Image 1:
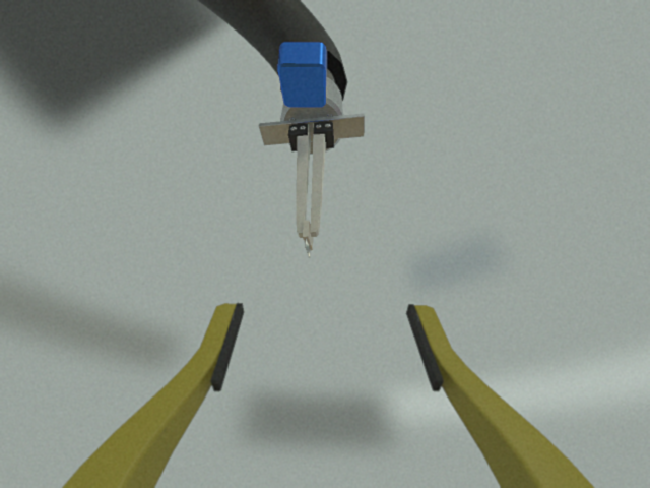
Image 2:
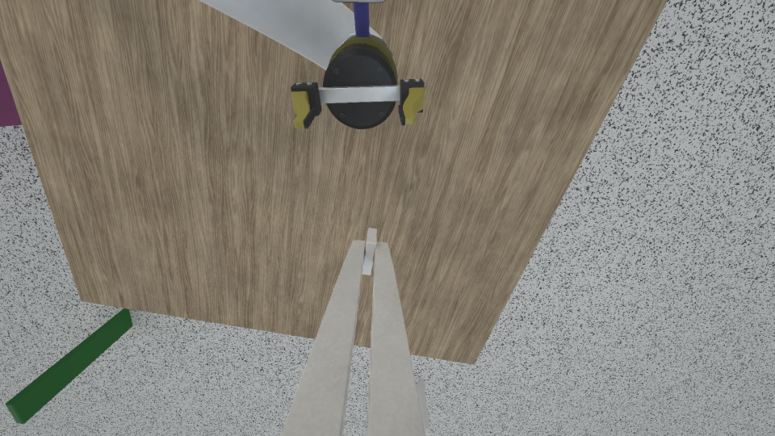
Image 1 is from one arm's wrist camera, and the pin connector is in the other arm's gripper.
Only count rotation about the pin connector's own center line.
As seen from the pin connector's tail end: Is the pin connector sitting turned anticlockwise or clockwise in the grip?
Clockwise
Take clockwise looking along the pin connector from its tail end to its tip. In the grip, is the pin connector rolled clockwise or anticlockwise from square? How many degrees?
Clockwise, 4.8°
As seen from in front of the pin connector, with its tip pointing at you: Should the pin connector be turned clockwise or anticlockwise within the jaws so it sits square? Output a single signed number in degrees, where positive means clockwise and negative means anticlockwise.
4.8
